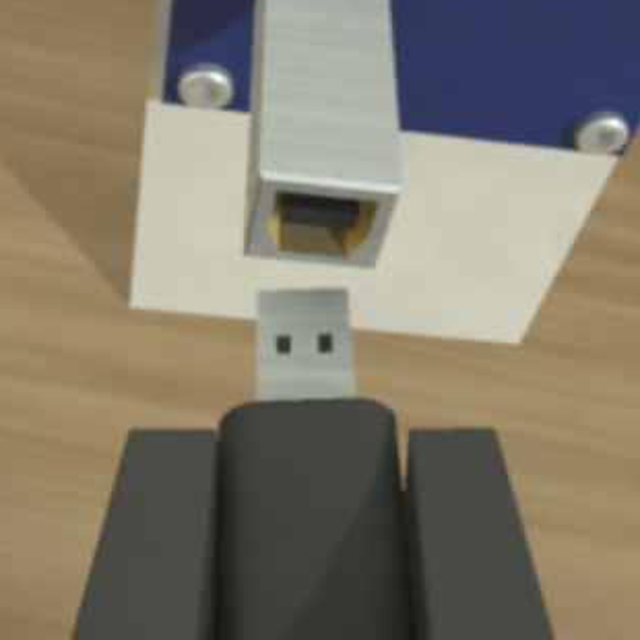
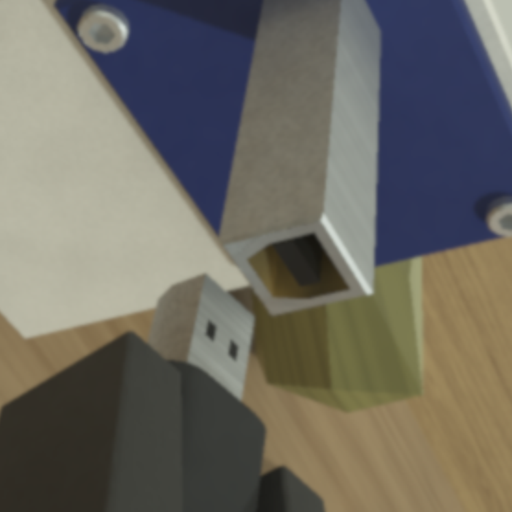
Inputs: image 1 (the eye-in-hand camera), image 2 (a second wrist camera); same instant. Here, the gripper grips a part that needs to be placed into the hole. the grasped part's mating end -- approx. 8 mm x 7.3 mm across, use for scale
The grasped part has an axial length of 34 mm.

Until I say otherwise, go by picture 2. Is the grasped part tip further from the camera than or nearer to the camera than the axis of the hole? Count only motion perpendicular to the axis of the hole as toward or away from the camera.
further
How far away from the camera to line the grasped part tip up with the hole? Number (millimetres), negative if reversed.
-6
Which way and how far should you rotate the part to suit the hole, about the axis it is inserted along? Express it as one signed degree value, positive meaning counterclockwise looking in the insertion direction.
-9.5°
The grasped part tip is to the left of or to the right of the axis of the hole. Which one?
left
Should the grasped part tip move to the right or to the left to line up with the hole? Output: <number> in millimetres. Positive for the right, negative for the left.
9
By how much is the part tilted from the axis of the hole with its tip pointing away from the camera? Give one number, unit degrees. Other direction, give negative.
-3.5
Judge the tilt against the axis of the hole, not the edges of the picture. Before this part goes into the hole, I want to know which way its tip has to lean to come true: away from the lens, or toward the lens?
Away from the lens
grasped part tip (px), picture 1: (302, 309)
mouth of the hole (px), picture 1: (320, 225)
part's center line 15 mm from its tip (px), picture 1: (308, 466)
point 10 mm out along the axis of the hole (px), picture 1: (320, 324)
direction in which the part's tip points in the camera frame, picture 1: [-0.04, -0.76, 0.65]
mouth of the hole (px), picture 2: (295, 270)
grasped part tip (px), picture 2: (202, 302)
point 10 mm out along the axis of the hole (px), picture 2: (287, 352)
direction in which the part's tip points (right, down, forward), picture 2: [0.19, -0.70, 0.69]
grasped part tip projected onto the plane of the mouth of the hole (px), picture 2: (204, 293)
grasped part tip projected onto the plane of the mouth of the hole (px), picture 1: (302, 297)
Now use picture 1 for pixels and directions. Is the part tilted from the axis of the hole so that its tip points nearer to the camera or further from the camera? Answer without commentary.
nearer
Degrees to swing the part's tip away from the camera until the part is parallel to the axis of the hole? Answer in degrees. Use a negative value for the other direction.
2.9
